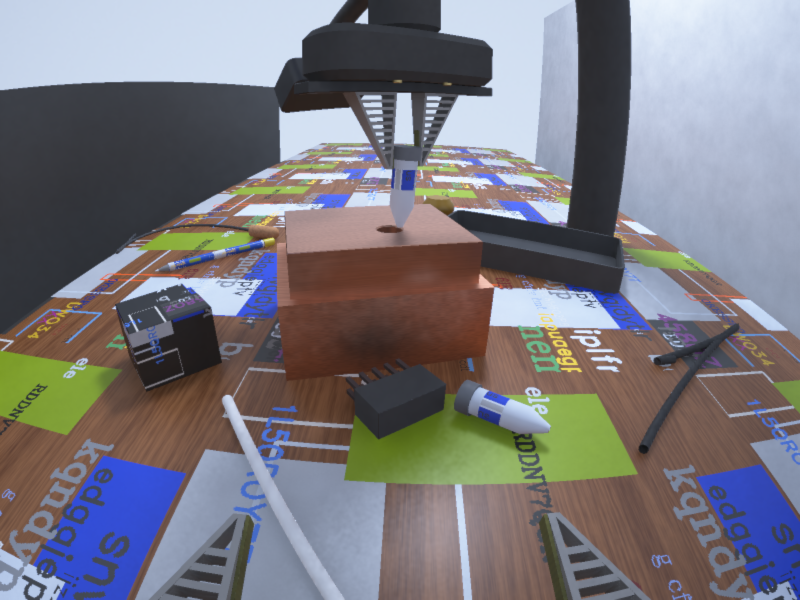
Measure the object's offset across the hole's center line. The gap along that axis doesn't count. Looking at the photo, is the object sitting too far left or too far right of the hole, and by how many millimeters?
Too far right, 6 mm
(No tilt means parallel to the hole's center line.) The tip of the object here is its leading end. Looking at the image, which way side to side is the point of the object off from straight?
Left
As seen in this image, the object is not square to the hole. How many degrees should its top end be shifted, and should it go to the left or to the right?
3 degrees, to the left
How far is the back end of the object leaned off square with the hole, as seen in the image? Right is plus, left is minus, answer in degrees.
3°
